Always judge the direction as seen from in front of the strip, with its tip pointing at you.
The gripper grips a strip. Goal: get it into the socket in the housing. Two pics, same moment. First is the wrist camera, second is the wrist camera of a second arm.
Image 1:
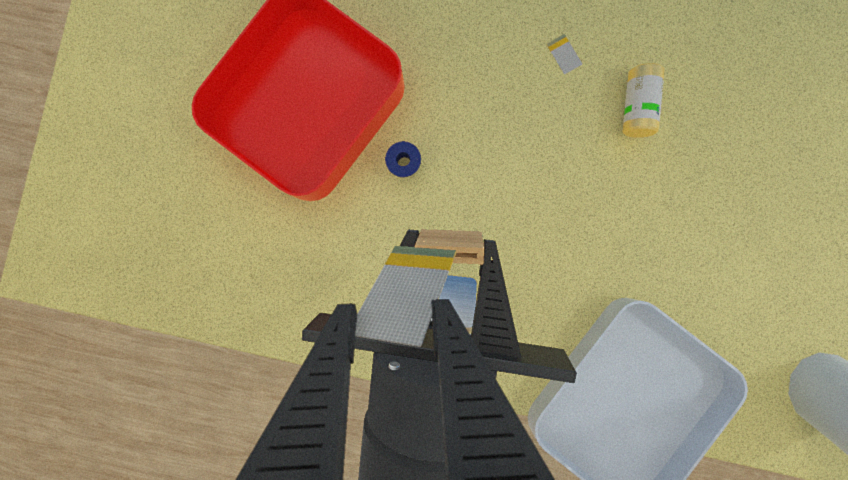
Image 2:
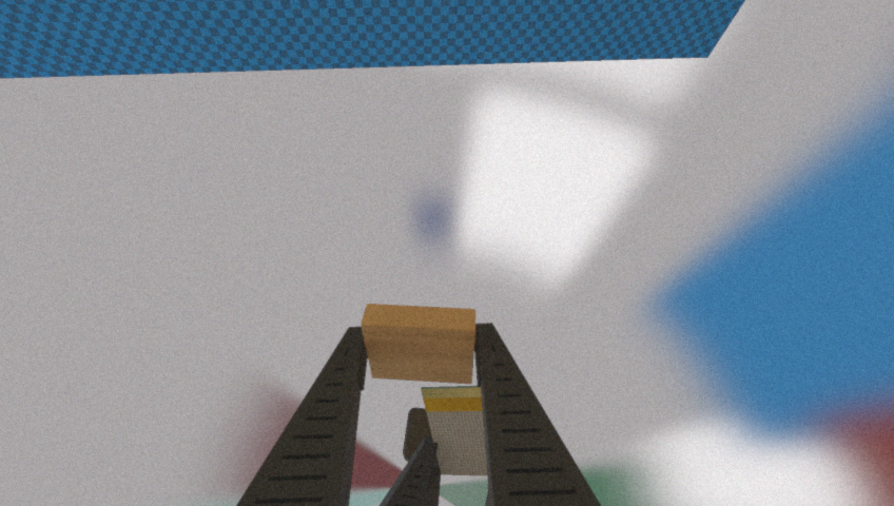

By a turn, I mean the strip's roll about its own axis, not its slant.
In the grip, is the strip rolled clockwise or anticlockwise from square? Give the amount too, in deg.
9.5° clockwise
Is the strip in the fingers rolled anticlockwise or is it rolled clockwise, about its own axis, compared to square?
Clockwise
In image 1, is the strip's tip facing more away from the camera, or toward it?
Away
